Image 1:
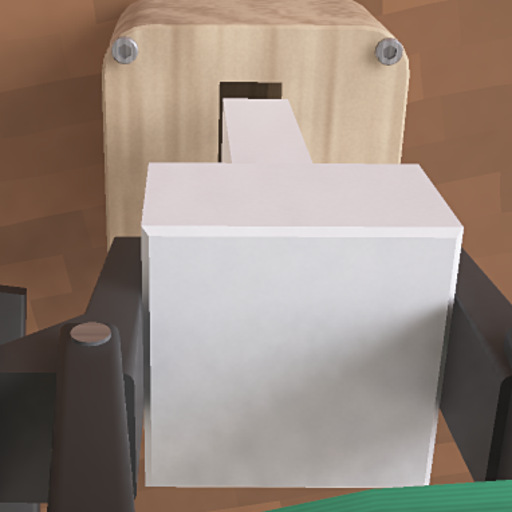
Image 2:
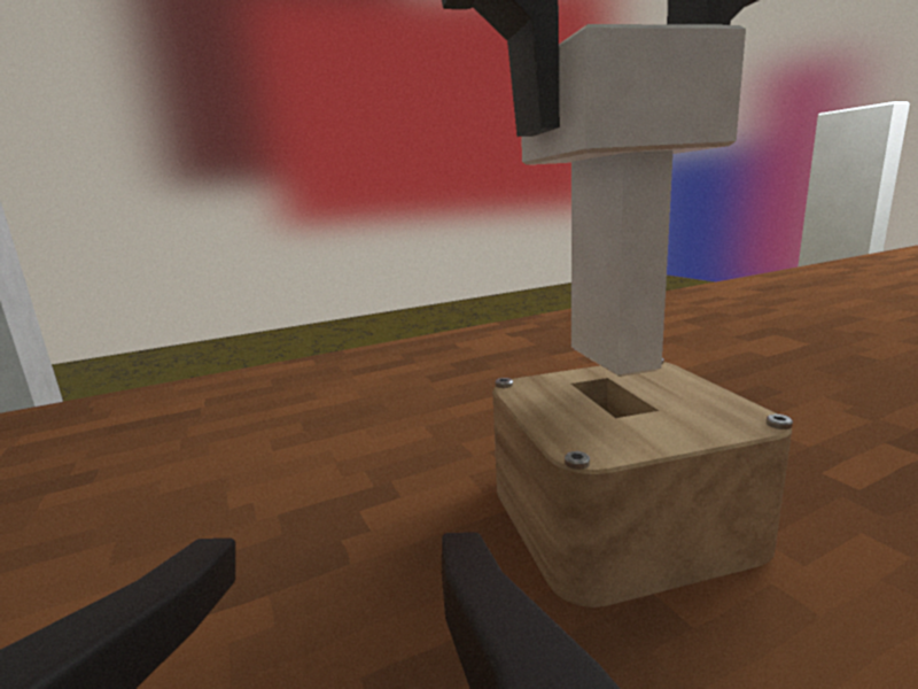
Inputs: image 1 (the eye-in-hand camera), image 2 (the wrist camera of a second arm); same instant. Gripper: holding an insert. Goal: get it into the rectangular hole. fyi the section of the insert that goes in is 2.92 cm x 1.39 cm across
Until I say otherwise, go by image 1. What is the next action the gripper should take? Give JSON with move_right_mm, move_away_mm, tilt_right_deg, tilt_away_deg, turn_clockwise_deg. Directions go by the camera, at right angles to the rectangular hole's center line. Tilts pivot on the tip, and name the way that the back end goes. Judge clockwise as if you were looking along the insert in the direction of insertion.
{"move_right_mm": -0.1, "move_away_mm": -0.1, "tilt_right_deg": 0, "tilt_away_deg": 0, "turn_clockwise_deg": 0}
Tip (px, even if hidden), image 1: (252, 161)
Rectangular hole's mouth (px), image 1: (248, 144)
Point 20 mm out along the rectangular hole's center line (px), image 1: (254, 173)
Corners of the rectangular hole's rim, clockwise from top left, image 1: (219, 81), (282, 82), (276, 203), (217, 203)
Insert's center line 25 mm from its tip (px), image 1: (261, 203)
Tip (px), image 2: (612, 360)
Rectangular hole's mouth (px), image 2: (611, 396)
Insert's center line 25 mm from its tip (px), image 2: (614, 280)
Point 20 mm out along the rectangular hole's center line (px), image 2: (613, 335)
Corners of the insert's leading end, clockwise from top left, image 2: (576, 350), (607, 346), (655, 371), (619, 376)
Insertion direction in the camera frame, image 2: [0.06, 0.96, 0.29]
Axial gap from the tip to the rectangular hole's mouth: 12.1 mm
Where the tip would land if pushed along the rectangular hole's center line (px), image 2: (611, 396)
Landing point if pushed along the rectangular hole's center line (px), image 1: (249, 144)
